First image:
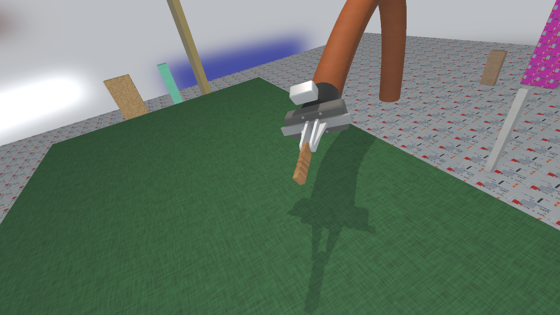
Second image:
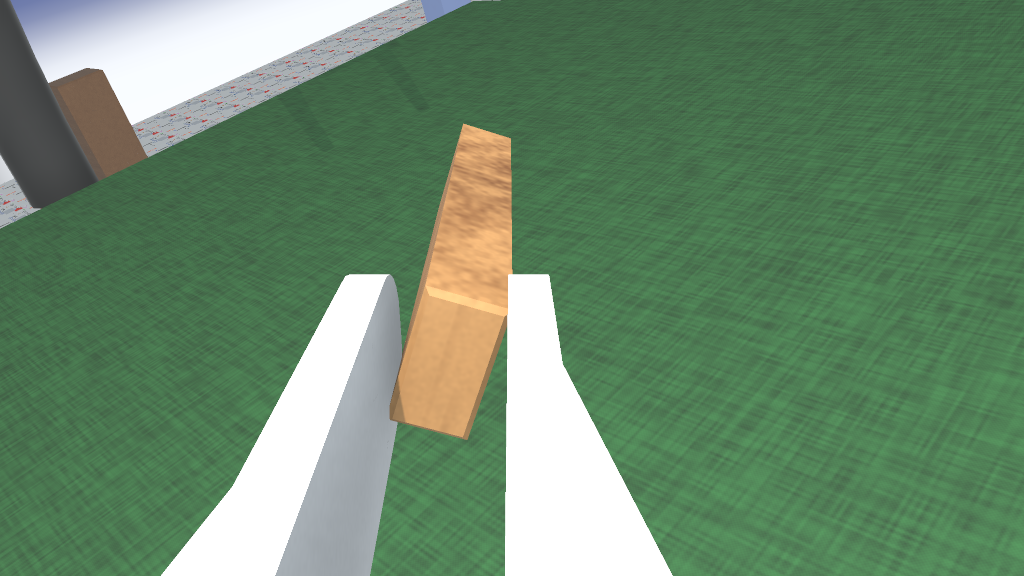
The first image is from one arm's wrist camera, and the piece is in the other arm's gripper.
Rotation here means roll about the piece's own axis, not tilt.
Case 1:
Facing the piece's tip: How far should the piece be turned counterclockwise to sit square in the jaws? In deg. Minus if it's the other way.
-17
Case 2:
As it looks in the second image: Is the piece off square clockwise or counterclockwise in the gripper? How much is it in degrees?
17° clockwise
